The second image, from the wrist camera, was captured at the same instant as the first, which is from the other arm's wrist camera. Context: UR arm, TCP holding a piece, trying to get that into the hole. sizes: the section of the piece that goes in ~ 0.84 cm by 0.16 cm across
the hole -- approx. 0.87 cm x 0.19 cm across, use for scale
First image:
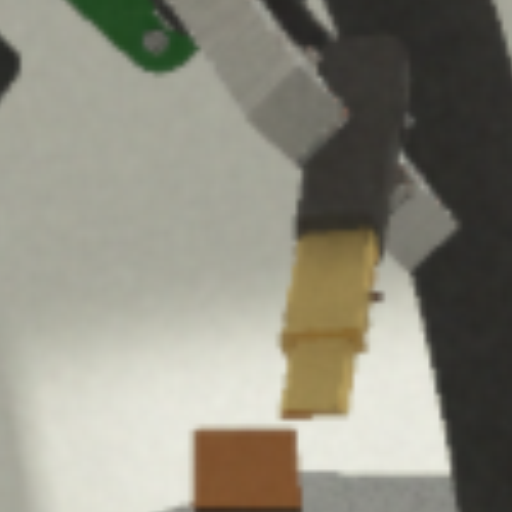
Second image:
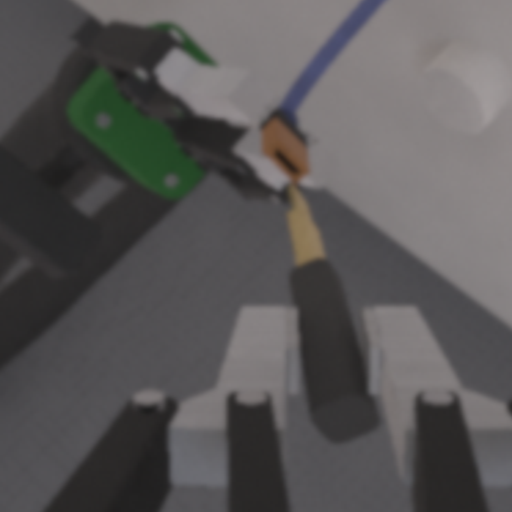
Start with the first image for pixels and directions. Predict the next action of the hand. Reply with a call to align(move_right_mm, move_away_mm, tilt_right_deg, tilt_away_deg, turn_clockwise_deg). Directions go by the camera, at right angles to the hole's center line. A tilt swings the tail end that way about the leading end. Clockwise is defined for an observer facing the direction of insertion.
align(-8.1, 3.0, -10, 2, -14)
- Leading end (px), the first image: [311, 413]
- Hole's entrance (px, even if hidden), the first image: [244, 442]
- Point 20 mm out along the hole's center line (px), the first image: [239, 331]
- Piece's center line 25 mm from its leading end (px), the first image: [333, 273]
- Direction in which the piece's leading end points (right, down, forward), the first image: [-0.17, 0.75, -0.64]
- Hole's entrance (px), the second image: [286, 162]
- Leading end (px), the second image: [296, 194]
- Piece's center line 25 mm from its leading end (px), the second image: [311, 261]
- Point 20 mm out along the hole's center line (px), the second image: [290, 201]
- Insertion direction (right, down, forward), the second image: [-0.05, -0.56, 0.82]
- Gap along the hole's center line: 1 mm
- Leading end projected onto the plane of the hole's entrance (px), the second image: [296, 193]
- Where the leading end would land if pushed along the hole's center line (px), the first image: [312, 418]

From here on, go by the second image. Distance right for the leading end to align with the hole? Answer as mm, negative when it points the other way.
-2

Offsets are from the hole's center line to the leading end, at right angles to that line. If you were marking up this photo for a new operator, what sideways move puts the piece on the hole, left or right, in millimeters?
Left, 2 mm

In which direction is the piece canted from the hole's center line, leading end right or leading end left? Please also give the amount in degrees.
3.6° left
